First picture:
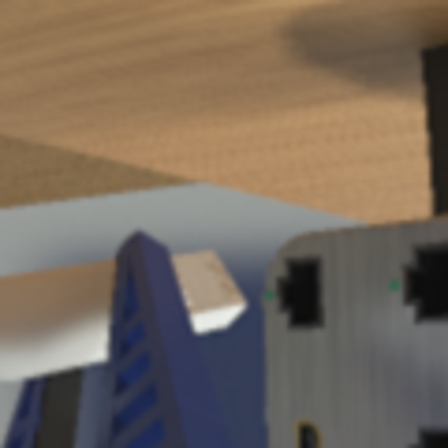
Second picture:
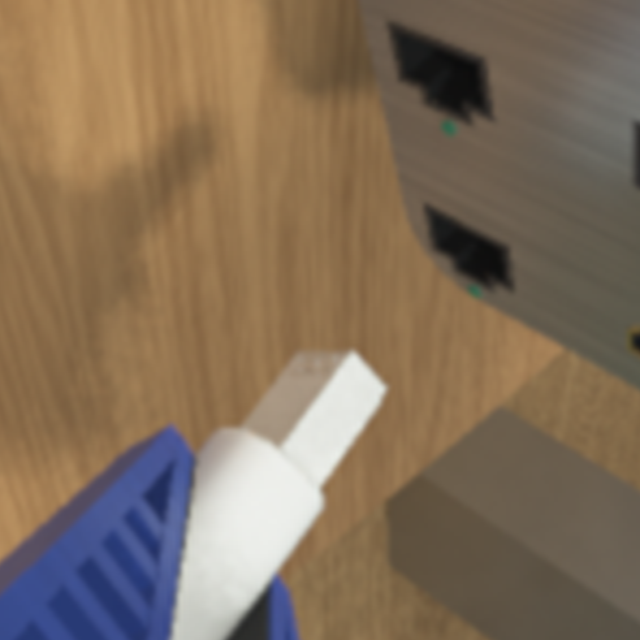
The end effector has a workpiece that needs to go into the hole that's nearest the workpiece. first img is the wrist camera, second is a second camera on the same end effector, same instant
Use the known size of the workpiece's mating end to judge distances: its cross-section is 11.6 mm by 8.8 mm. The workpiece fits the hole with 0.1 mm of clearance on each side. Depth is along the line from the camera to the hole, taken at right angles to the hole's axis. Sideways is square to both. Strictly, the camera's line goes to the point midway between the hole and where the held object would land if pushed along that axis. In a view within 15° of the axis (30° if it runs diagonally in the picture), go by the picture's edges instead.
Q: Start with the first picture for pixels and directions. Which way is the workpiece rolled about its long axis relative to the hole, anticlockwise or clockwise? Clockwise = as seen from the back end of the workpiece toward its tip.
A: anticlockwise
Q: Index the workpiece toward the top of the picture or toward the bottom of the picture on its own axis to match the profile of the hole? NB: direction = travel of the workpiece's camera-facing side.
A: down
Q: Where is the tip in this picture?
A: x=220, y=287
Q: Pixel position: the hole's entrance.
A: x=304, y=293
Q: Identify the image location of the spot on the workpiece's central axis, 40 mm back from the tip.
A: x=33, y=323
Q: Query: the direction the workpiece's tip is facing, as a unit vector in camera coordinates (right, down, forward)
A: [0.72, -0.11, 0.68]
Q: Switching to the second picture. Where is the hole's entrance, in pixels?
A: x=469, y=248
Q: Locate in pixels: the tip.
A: x=342, y=369
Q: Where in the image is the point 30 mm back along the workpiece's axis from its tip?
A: x=193, y=567
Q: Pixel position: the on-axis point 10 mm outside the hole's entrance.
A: x=418, y=298
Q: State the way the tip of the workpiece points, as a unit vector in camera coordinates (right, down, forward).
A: [0.59, -0.71, 0.38]
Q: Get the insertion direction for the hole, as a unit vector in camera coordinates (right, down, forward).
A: [0.71, -0.62, 0.32]
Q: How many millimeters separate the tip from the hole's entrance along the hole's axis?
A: 23.6 mm
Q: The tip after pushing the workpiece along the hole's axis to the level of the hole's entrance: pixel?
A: x=465, y=247
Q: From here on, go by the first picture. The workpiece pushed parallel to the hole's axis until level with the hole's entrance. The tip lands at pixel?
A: x=303, y=290
